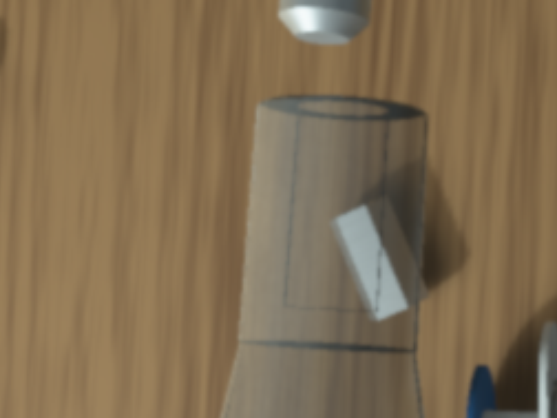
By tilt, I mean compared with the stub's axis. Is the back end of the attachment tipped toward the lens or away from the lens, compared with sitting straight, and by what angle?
Away from the lens, 2°
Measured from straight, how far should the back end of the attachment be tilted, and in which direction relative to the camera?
2°, toward the camera
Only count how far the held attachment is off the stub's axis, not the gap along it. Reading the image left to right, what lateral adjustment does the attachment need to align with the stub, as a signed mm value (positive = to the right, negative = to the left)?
-2 mm
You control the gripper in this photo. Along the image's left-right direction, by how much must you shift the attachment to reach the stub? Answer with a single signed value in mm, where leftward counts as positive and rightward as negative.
+2 mm
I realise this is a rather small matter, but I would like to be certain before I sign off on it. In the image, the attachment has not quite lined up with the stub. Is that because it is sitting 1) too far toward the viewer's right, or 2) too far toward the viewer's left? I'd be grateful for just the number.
1
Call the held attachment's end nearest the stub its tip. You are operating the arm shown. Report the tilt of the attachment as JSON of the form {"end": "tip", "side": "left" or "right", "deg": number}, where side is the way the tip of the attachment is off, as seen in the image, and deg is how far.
{"end": "tip", "side": "left", "deg": 2}
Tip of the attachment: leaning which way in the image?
Left
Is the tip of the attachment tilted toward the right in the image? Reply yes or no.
no
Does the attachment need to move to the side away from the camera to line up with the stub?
No
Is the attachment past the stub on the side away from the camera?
Yes
